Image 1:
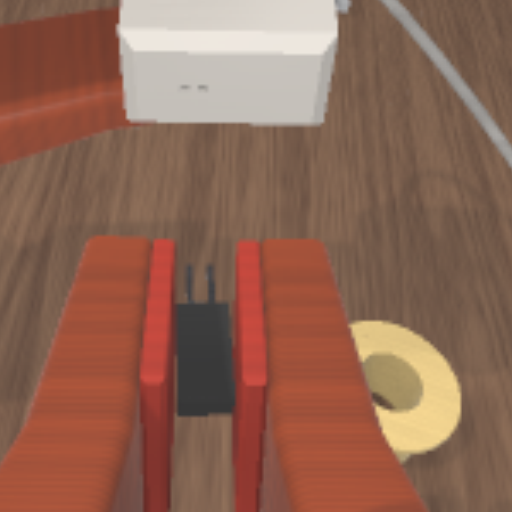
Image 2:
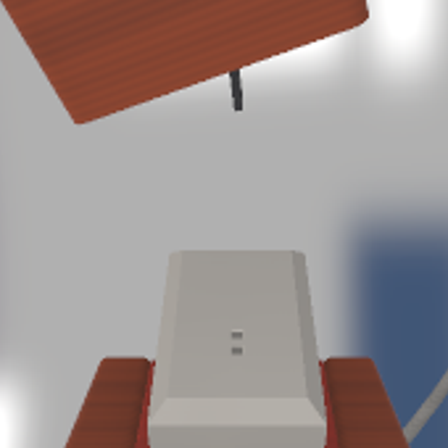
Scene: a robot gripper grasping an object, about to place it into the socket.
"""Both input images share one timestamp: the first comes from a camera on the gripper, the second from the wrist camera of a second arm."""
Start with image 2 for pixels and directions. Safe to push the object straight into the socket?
No. Swing the object's rear end 7 deg right and 4 deg towards the camera, pivoting on its leading end. Move the object 1 mm towards the camera. Then guide it straight in.
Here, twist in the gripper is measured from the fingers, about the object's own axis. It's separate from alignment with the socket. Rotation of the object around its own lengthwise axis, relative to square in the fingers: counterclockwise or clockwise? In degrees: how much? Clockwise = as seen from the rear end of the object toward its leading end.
Can't tell exactly from this view: somewhere between 26 deg clockwise and 5 deg counterclockwise. A closer look or another angle would help.
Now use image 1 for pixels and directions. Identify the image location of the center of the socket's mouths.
[193, 89]
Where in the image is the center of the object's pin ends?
[199, 266]
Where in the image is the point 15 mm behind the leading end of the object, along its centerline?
[205, 378]
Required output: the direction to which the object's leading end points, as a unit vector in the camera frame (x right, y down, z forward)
[-0.05, -0.66, 0.75]
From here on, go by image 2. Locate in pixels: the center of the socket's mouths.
[237, 341]
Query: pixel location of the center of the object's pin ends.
[238, 104]
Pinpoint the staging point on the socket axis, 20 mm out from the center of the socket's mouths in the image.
[237, 197]
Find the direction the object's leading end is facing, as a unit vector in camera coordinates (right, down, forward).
[0.12, 0.82, 0.57]
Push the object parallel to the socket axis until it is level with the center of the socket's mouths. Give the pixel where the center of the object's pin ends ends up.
[238, 333]
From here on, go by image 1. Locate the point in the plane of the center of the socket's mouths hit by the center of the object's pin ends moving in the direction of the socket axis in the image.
[203, 89]
